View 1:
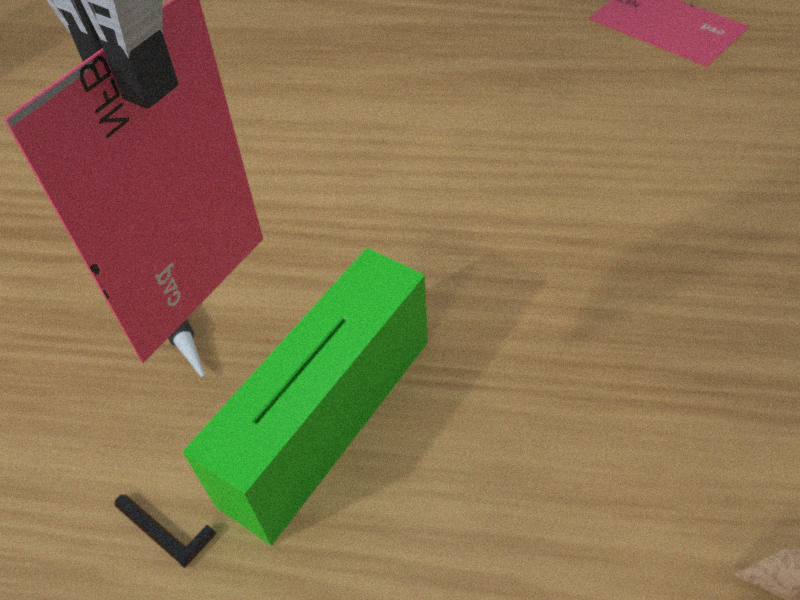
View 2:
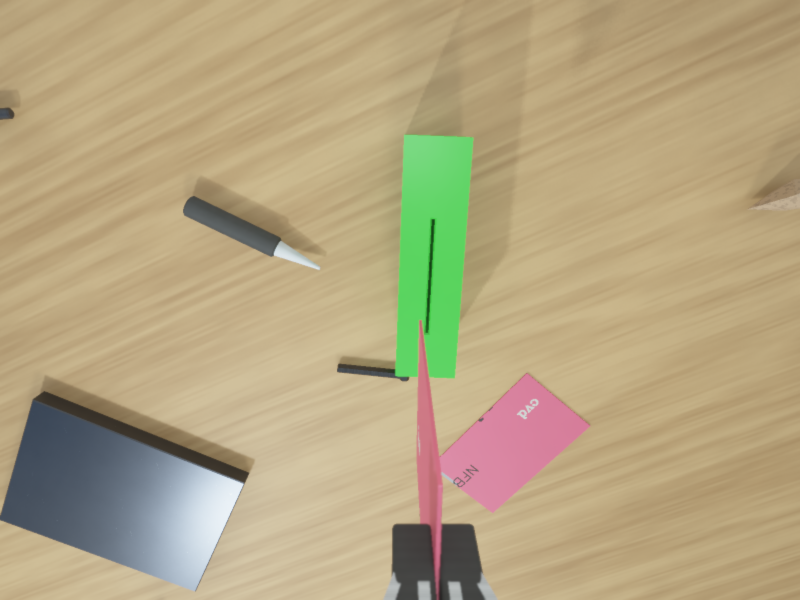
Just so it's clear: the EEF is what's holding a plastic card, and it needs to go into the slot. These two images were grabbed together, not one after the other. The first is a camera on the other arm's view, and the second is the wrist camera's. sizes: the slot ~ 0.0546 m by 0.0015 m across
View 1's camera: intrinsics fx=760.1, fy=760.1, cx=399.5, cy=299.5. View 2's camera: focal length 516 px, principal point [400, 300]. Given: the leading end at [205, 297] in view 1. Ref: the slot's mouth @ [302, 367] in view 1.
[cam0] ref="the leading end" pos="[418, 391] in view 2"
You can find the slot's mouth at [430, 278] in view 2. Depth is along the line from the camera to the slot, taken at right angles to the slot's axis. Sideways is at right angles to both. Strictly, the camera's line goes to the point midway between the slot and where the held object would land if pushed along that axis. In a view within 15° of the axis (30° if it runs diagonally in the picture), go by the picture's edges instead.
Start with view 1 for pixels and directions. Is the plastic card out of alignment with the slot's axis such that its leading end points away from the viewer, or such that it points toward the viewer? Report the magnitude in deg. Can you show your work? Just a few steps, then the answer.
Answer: If it were straight, the plastic card would be seen about 42° from end-on
It's seen about 41° from end-on
Its rear end leans 42 - 41 = 1° toward the viewer, so its leading end points away from the viewer
Answer: Away, 1°
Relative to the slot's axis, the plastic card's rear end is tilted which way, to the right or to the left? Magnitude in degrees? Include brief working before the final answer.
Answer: Leading end at [205, 297]
50 mm back along its center line: [157, 173]
If it were straight, that would be at [154, 171]
The difference has a component of 2.6 px to the right
At about 4.19 px/mm, that's 2.6 / 4.19 = 0.6 mm
Its rear end leans asin(0.6 / 50) = 1° that way, so its leading end points to the left
Answer: Right, 1°
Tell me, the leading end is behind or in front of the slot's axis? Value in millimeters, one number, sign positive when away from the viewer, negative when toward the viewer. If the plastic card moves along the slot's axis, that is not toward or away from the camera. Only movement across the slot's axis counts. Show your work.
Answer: View 1: leading end at [205, 297], slot at [302, 367]
View 2: leading end at [418, 391], slot at [430, 278]
Let g be the gap along the axis, d the offset away from view 1's camera, and s the offset to the right in view 1
s ≈ -22.3 mm
In view 1 it looks 28.1 mm out along the axis: 0.57 g + 0.82 d + 0.06 s = 28.1
In view 2 it looks 39.0 mm out along the axis: 0.27 g - 0.68 d - 0.68 s = 39.0
Solving: g = 65.0 mm, d = -9.3 mm
Answer: -9.3
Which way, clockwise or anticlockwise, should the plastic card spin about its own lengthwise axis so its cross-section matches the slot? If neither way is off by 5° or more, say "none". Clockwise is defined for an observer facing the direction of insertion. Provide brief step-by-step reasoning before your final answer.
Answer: Across its leading end, its midline runs from [145, 359] to [259, 241]
Matched to the slot, that would run from [144, 358] to [261, 242]
So it's rolled about 2° anticlockwise
Answer: none
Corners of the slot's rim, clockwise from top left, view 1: [342, 318], [345, 320], [258, 421], [255, 419]
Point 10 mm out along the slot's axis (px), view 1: [297, 352]
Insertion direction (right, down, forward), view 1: [0.05, 0.62, 0.79]
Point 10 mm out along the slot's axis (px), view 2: [430, 284]
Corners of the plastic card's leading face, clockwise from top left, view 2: [419, 323], [421, 323], [418, 453], [416, 453]
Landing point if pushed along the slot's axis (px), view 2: [416, 325]
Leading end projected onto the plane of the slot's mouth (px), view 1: [251, 407]
